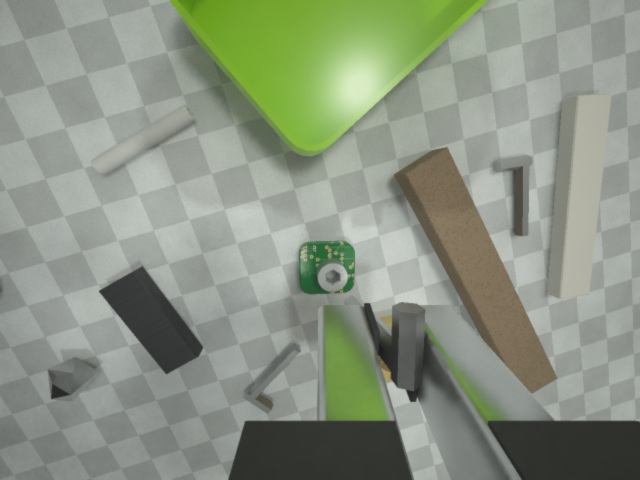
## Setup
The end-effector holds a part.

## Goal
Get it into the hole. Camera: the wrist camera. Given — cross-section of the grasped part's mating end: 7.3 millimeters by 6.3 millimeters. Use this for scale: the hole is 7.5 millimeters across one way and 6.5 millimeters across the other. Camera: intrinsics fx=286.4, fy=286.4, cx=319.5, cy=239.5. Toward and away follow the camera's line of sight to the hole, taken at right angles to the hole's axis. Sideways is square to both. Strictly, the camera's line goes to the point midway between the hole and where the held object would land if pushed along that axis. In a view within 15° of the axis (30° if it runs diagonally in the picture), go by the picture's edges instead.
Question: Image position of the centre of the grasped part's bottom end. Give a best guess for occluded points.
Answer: (352, 303)
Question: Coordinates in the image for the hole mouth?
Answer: (332, 277)
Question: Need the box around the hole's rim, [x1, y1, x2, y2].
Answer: [326, 271, 339, 284]
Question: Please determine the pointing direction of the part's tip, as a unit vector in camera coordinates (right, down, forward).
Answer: [-0.20, -0.14, 0.97]
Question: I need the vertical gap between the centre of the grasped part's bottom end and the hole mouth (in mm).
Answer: 40.3
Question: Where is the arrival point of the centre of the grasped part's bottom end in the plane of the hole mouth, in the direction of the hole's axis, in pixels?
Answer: (336, 270)
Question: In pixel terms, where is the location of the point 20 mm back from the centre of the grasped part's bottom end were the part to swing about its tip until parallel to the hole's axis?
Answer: (365, 331)
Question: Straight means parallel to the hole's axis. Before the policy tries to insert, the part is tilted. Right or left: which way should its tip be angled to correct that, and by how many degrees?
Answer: Right, 7 degrees
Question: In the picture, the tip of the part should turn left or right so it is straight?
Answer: right
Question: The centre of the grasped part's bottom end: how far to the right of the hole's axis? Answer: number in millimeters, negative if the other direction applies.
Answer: 3.0
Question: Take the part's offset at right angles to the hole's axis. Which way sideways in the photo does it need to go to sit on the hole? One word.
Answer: left
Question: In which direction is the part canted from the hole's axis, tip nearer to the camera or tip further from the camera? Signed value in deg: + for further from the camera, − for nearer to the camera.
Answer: 1
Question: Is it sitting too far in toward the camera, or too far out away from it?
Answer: Too far in toward the camera
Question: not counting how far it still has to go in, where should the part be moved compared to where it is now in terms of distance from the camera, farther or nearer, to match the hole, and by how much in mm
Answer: farther, 3.0 mm
